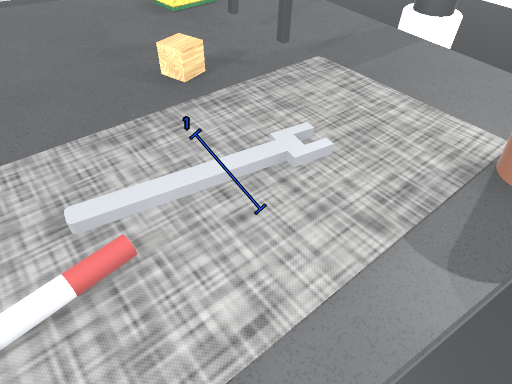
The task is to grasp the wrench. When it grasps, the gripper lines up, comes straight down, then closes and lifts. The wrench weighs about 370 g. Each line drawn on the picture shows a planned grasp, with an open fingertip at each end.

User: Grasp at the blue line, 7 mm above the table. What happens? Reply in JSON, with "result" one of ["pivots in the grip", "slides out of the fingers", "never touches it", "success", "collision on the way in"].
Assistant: {"result": "success"}
